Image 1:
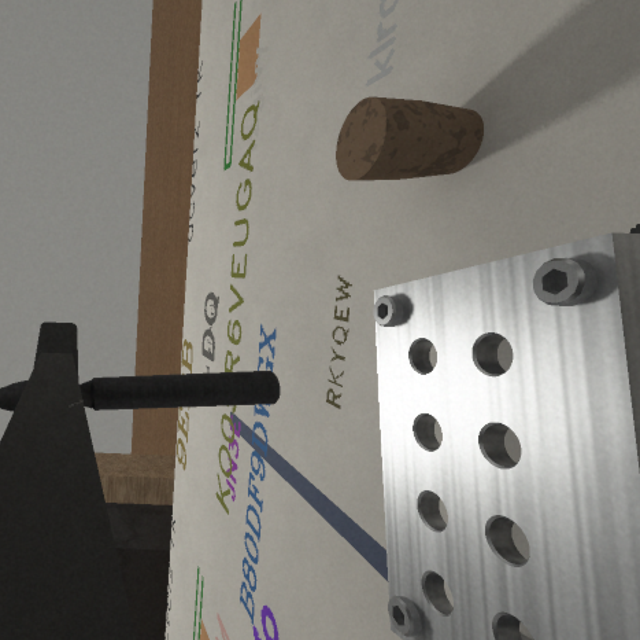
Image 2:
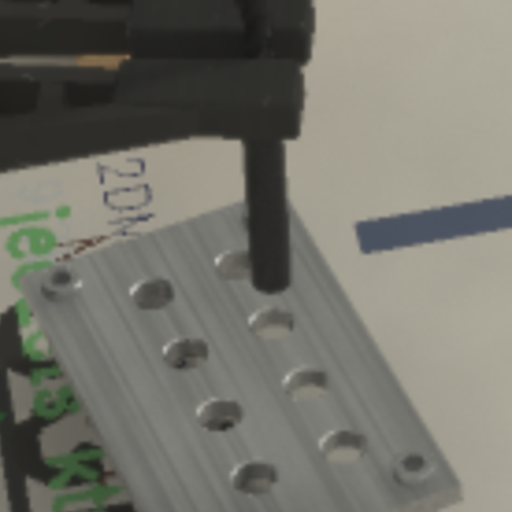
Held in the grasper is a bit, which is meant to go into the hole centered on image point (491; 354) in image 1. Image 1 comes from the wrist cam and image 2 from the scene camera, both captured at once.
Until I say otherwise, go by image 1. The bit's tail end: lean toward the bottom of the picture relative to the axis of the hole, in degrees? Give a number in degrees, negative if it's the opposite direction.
4.4
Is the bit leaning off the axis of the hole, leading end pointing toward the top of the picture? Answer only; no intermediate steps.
Yes
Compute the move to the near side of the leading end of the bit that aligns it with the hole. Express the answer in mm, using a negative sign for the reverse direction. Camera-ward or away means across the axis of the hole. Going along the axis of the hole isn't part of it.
8
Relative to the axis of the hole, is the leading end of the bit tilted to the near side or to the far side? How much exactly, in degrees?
4.1° to the near side
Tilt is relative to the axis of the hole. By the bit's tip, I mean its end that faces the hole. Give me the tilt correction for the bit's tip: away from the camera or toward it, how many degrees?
Away from the camera, 4.1°
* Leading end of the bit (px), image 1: (274, 387)
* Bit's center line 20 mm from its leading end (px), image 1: (164, 391)
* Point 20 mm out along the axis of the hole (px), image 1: (369, 350)
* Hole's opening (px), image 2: (254, 476)
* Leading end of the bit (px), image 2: (271, 283)
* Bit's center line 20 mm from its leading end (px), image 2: (265, 177)
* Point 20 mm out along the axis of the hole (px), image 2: (243, 387)
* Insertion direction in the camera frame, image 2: [0.08, 0.63, 0.77]
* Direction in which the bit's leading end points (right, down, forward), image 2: [0.04, 0.71, 0.71]
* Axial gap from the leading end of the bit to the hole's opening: 32 mm
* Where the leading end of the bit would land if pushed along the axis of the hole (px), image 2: (289, 429)
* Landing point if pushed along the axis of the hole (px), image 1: (451, 393)
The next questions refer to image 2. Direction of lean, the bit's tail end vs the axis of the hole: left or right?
Right
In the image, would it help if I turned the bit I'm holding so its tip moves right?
Yes
